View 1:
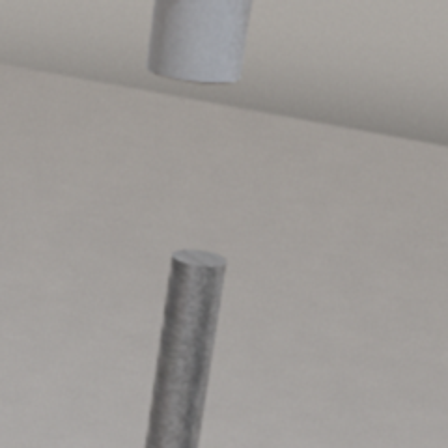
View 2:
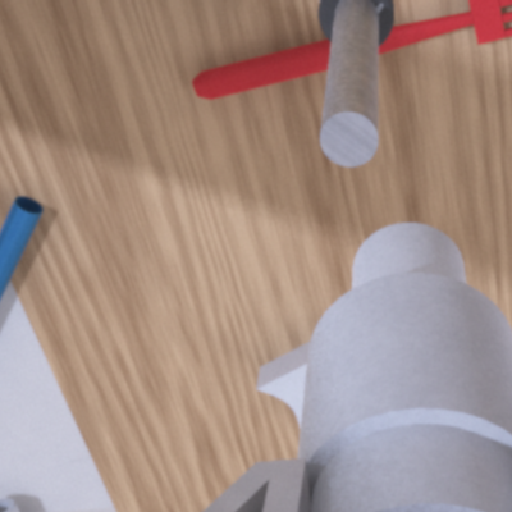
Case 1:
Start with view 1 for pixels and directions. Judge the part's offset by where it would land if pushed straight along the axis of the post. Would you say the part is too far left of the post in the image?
Yes
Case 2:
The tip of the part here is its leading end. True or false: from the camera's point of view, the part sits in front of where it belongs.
False
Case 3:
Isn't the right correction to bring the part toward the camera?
Yes
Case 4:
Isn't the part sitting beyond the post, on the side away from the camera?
Yes
